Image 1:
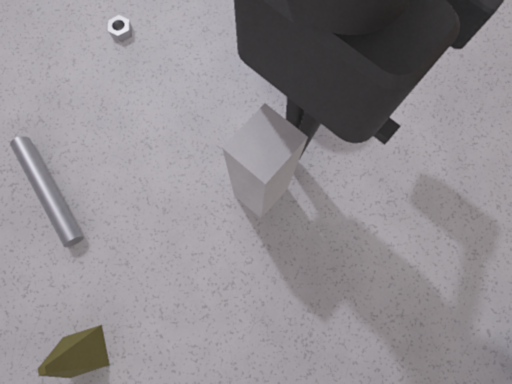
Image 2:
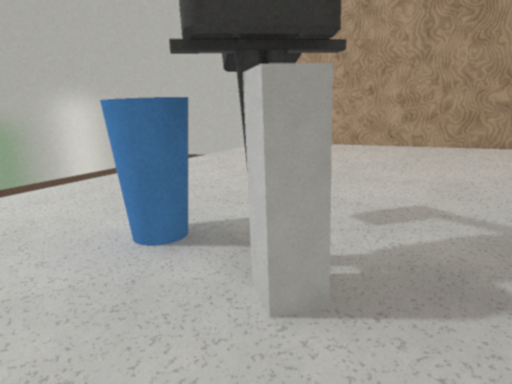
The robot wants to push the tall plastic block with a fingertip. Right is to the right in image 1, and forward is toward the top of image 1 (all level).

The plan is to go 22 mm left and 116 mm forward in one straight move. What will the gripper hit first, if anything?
The cup
